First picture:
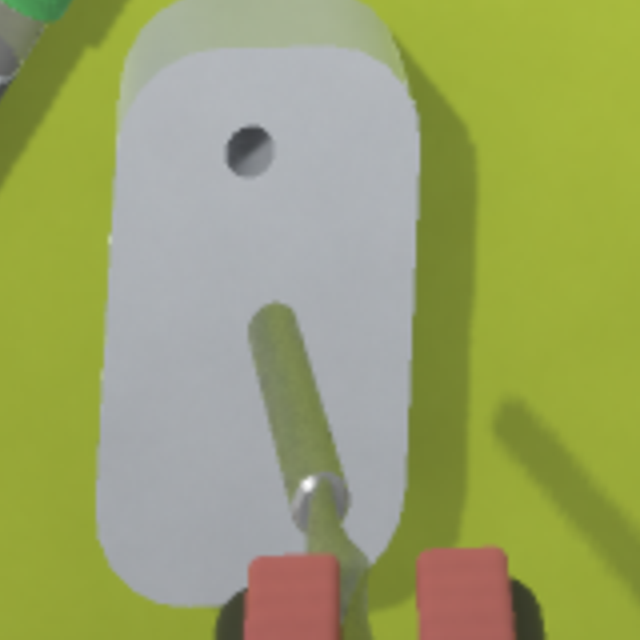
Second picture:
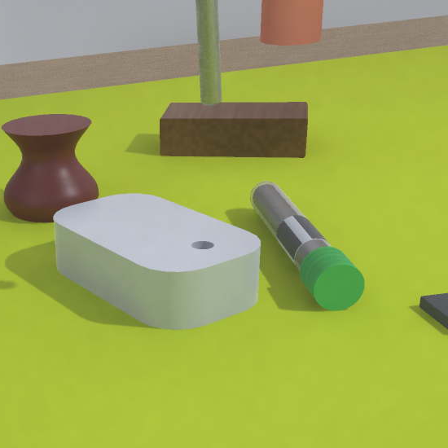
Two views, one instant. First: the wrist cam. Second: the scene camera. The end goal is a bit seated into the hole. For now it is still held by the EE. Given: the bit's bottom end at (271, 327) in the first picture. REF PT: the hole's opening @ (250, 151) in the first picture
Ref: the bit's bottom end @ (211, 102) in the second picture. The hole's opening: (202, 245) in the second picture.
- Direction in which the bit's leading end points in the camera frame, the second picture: [0.14, 0.87, 0.48]
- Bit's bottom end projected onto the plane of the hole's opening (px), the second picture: (208, 247)
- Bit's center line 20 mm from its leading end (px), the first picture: (308, 460)
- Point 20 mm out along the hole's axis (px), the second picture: (203, 174)
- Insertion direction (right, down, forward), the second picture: [0.06, 0.91, 0.42]
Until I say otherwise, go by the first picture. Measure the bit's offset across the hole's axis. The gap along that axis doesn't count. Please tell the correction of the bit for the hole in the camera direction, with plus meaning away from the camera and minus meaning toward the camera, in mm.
+3 mm
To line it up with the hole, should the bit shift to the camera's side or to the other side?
the other side
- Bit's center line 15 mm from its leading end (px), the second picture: (208, 41)
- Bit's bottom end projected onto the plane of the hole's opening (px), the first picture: (251, 129)
